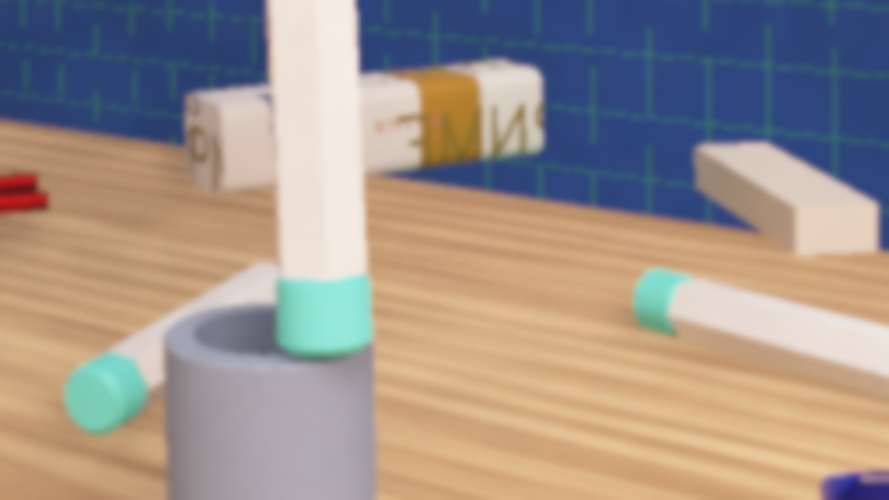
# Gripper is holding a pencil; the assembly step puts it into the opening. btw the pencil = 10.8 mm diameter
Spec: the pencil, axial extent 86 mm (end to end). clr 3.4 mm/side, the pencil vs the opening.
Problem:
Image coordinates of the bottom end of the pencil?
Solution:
[325, 347]

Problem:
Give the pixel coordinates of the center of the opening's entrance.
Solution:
[267, 331]

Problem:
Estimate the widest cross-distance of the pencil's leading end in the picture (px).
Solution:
77

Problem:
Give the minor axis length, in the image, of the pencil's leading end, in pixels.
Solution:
18

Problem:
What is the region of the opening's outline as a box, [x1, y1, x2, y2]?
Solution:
[193, 309, 342, 355]

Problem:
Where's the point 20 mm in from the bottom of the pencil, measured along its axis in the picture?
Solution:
[317, 169]

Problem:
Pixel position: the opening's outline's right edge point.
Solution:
[342, 330]

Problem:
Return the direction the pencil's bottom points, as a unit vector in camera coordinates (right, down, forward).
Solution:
[0.04, 1.00, -0.05]

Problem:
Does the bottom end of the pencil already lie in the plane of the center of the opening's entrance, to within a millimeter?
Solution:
Yes

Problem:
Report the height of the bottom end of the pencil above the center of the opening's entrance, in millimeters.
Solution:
1

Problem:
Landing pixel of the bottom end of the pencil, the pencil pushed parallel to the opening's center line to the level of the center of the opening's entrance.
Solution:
[325, 352]

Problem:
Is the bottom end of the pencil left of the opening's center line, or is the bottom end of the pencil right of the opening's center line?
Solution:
Right

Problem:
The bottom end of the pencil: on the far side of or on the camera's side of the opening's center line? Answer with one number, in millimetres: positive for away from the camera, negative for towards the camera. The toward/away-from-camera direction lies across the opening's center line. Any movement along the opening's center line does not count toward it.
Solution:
-8
